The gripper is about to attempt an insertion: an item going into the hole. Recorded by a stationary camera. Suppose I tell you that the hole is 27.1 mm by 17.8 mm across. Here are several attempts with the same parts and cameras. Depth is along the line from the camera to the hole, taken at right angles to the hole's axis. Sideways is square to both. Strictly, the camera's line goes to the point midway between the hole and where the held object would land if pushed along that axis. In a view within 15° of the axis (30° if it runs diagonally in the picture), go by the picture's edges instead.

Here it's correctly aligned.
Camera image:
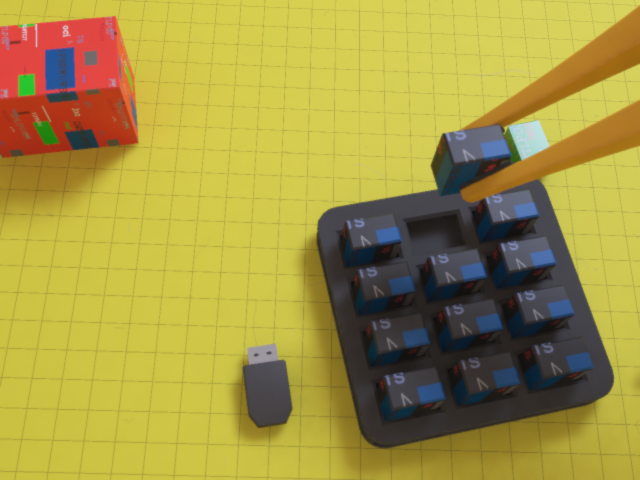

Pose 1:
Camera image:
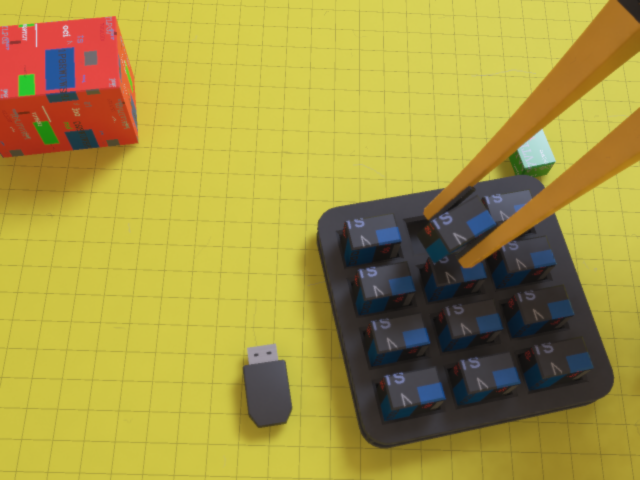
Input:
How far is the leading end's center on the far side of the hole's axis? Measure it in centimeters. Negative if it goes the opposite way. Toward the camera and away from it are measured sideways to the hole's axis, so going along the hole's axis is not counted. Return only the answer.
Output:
-1.45
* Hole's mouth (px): [436, 232]
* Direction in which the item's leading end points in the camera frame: [-0.09, 0.20, 0.98]

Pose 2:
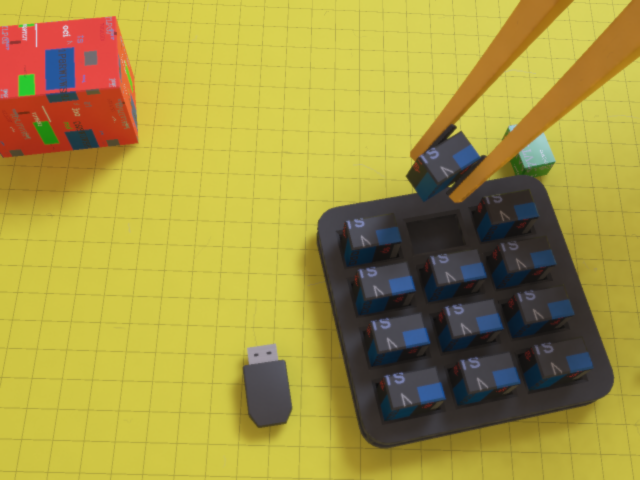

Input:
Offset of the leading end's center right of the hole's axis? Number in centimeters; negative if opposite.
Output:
-1.14

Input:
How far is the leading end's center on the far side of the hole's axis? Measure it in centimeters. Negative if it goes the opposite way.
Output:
+1.37
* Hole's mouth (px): [436, 232]
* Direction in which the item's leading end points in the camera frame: [-0.10, 0.23, 0.97]

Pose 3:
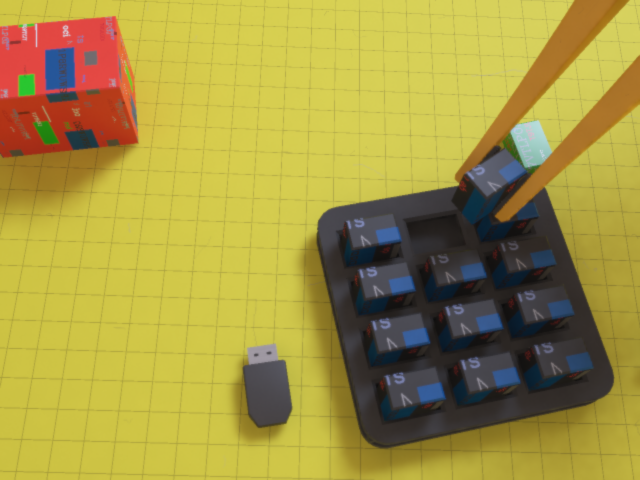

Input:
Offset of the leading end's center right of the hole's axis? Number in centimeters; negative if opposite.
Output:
+1.22

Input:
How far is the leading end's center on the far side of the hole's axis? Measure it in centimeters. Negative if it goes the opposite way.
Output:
+1.27
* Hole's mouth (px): [436, 232]
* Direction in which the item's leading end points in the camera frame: [-0.05, 0.40, 0.92]

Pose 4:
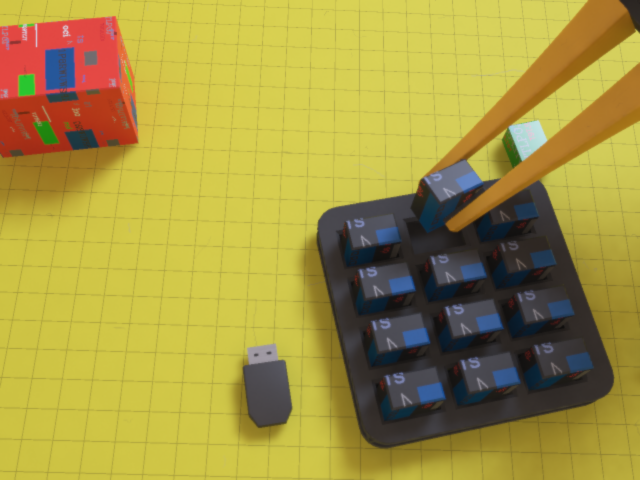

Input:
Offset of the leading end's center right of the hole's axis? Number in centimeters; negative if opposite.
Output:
-0.29

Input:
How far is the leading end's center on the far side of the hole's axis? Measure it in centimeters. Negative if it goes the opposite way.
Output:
+0.23
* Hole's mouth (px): [436, 232]
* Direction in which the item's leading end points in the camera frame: [-0.08, 0.46, 0.88]

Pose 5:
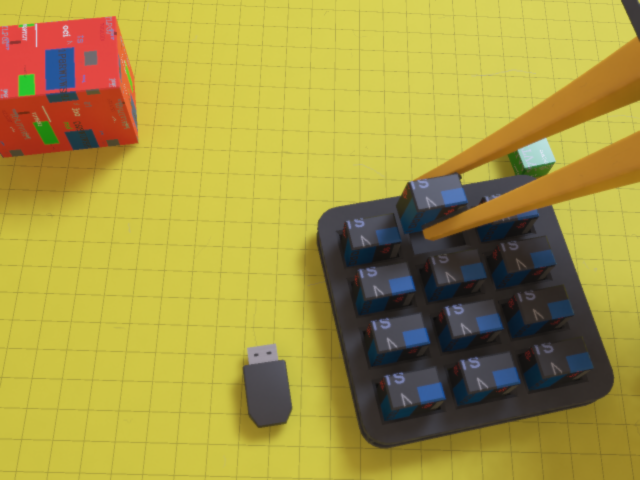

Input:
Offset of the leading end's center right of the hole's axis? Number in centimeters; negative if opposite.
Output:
-0.91
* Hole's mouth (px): [436, 232]
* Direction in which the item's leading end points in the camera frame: [-0.11, 0.36, 0.92]

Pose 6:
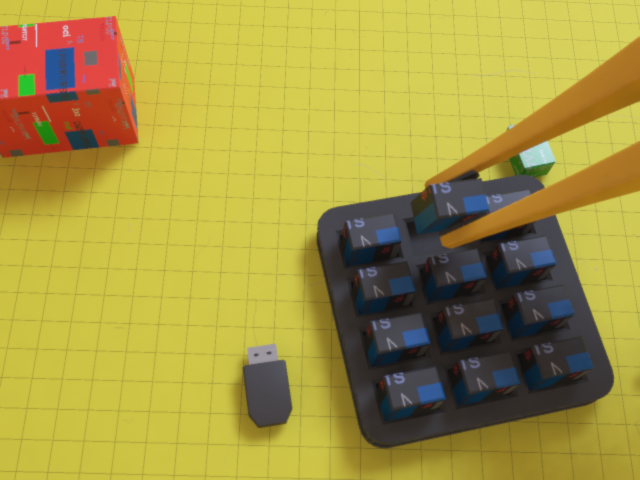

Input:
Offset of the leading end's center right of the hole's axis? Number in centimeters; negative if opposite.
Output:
-0.27

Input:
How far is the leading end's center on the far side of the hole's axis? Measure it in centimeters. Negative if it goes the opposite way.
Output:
-0.68
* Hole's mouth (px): [436, 232]
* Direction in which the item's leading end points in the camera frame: [-0.19, 0.24, 0.95]

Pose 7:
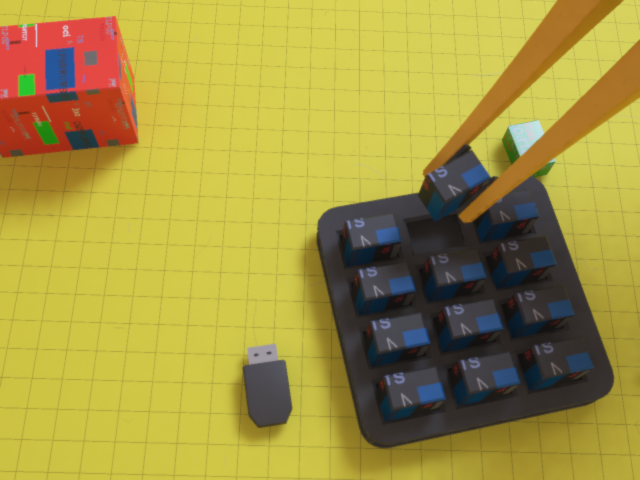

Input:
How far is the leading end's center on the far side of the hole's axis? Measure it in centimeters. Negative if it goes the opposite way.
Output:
+0.67
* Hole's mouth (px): [436, 232]
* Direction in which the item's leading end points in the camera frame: [-0.01, 0.27, 0.96]
